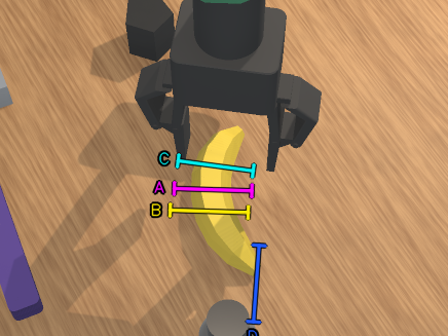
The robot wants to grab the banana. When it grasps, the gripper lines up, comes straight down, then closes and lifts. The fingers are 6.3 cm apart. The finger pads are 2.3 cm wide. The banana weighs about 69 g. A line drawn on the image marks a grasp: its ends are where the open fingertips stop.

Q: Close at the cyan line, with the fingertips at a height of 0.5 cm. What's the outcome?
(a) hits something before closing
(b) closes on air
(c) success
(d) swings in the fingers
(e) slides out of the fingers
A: c
